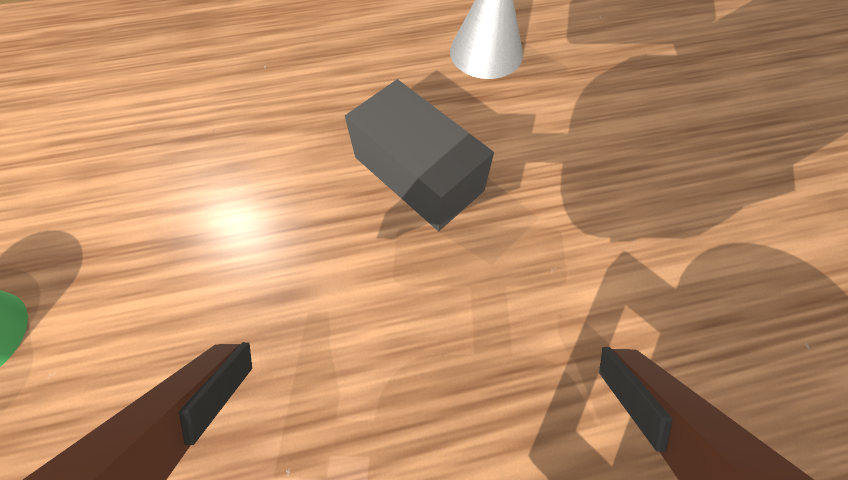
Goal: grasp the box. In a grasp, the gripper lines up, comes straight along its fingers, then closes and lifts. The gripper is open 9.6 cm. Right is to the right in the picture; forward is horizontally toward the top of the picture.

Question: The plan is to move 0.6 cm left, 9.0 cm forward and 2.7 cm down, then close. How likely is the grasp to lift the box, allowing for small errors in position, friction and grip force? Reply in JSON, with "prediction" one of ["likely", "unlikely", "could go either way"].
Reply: {"prediction": "could go either way"}
